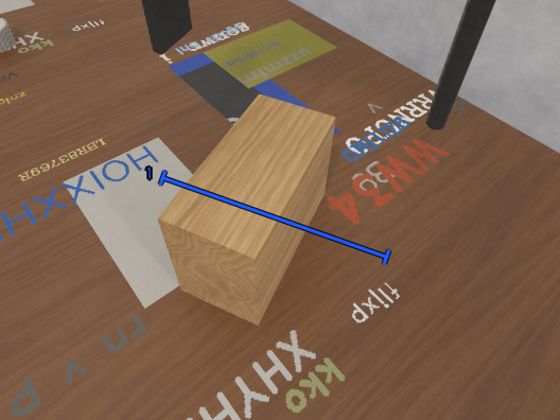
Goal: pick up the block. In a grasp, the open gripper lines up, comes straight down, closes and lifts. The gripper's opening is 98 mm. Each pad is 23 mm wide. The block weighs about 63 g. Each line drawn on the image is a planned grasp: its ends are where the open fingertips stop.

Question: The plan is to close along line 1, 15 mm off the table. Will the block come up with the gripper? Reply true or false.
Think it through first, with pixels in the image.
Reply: Open fingertips: (162, 177) and (386, 257)
Way in: clear.
The fingers overlap it by 32 mm from their tips.
Width at the pads: 32 mm
Once gripped, the pads press on it head-on.
Weight: about 63 g
Center of mass: (258, 203), 2 mm horizontally from the middle of where it's gripped
The pads can hold that.
Answer: true
